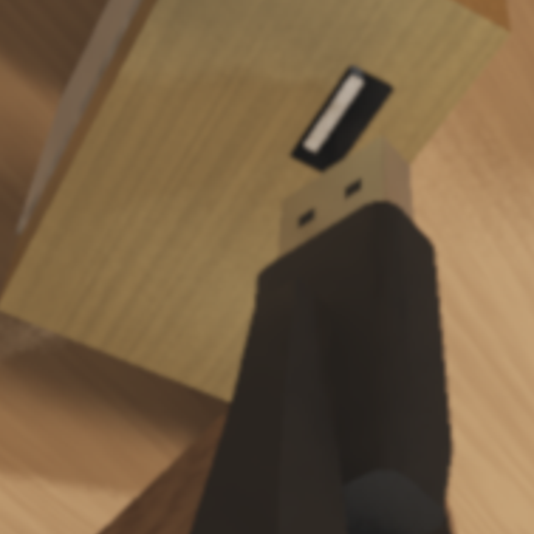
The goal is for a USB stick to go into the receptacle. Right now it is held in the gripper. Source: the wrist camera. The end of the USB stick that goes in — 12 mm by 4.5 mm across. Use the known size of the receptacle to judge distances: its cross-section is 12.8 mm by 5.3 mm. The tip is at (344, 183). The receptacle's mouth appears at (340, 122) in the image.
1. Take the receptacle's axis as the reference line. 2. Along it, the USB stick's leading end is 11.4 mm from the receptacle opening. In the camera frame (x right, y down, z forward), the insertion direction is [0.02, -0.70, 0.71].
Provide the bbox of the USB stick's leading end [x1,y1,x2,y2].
[279, 132, 411, 230]
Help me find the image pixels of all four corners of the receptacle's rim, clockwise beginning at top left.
(350, 63), (396, 87), (331, 178), (287, 156)
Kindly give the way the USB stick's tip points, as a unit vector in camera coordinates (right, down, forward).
[0.00, -0.67, 0.74]
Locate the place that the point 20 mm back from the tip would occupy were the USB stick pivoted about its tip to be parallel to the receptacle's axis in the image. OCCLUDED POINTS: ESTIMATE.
(340, 331)
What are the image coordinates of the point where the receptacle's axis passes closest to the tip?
(338, 191)
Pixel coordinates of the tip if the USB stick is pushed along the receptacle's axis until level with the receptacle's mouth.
(346, 114)
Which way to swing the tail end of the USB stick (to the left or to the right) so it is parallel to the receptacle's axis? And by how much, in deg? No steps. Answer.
1° left
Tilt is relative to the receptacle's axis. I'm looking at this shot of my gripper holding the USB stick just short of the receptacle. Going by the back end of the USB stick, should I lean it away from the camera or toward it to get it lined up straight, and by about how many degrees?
Away from the camera, 2°
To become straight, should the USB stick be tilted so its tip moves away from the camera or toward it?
It should be tilted so its tip moves toward the camera.
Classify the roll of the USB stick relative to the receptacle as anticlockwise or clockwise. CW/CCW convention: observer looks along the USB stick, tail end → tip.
clockwise
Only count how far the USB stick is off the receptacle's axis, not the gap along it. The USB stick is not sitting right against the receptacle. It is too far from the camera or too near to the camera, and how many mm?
Too near to the camera, by 1 mm.
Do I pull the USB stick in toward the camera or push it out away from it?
Push it out away from the camera, 1 mm.
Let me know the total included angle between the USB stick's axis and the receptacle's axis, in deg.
2
